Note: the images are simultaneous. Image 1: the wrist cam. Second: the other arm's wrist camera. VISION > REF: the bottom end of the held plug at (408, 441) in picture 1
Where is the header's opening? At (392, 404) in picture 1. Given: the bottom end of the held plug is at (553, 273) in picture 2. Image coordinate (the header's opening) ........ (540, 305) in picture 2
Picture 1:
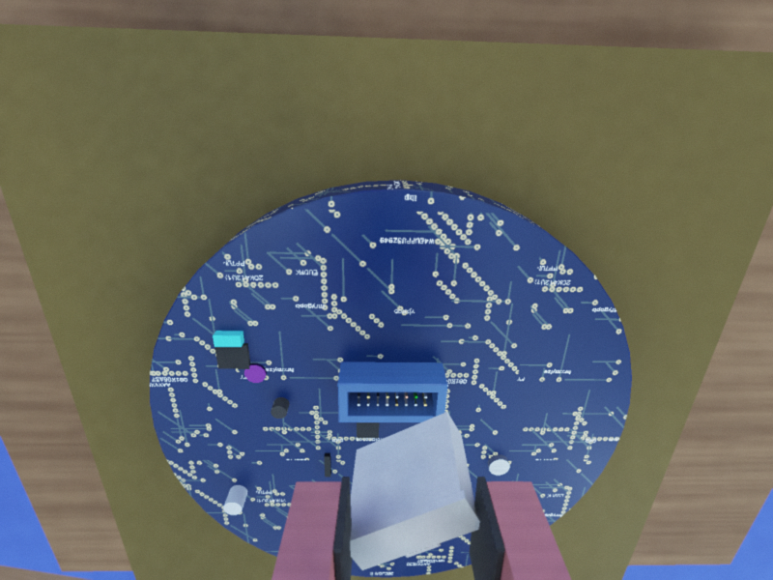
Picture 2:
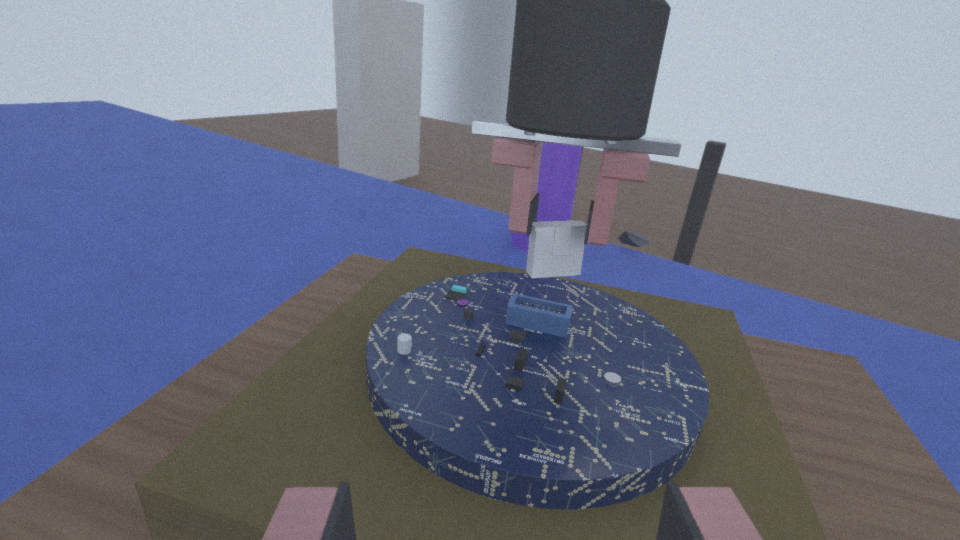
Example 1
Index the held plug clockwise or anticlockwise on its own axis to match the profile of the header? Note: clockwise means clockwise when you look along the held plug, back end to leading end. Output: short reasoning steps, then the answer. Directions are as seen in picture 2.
Across its leading end, its midline runs from (528, 275) to (576, 272)
Matched to the header, that would run from (527, 269) to (579, 277)
So it's rolled about 30° anticlockwise
=> clockwise

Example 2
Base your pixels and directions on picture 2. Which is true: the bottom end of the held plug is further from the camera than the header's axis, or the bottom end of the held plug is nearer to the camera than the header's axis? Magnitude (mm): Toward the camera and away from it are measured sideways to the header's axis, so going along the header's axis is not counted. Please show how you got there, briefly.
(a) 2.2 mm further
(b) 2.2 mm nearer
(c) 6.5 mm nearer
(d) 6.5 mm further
Picture 2: leading end at (553, 273), header at (540, 305)
Picture 1: leading end at (408, 441), header at (392, 404)
Let g be the gap along the axis, d the offset away from picture 2's camera, and s the offset to the right in picture 2
s ≈ 3.7 mm
In picture 2 it looks 17.3 mm out along the axis: 0.88 g + 0.48 d = 17.3
In picture 1 it looks 9.9 mm out along the axis: 0.63 g - 0.78 d = 9.9
Solving: g = 18.5 mm, d = 2.2 mm
=> a

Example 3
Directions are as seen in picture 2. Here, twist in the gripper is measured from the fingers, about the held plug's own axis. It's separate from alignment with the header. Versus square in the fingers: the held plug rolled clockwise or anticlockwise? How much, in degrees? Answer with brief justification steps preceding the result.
Across its leading end, its midline runs from (528, 275) to (576, 272)
Square in the fingers, that would run from (527, 270) to (579, 277)
So it's rolled about 29° anticlockwise
=> 29 degrees anticlockwise

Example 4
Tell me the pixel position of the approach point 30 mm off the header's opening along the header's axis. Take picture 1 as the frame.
(396, 484)

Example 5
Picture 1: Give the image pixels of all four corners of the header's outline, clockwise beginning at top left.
(347, 391), (438, 392), (435, 416), (347, 416)

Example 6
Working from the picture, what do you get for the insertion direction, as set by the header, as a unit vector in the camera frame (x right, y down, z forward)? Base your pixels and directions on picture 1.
[-0.03, -0.41, 0.91]

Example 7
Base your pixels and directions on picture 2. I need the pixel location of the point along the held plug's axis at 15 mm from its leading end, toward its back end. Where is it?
(556, 246)

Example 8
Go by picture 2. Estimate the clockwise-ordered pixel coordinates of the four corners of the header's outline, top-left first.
(517, 295), (567, 306), (565, 314), (513, 303)

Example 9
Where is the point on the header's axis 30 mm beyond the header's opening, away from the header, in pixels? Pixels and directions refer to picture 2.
(549, 254)

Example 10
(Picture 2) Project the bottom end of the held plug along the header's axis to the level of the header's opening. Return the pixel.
(547, 304)

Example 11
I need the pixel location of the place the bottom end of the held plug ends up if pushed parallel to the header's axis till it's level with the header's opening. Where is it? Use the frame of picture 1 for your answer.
(404, 397)
